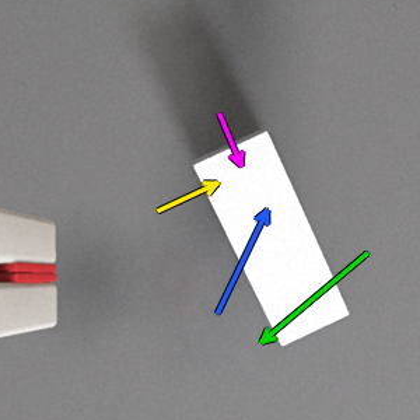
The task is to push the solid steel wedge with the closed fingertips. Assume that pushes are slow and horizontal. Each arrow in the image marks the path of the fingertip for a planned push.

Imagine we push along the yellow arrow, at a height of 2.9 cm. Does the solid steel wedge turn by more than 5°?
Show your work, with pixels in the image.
The push goes from (158, 210) to (216, 183).
In the image, it goes mostly right.
The center of mass is at (262, 216).
The push's line passes above the center of mass.
Pushing right, above the center of mass, turns it clockwise.
Answer: Yes
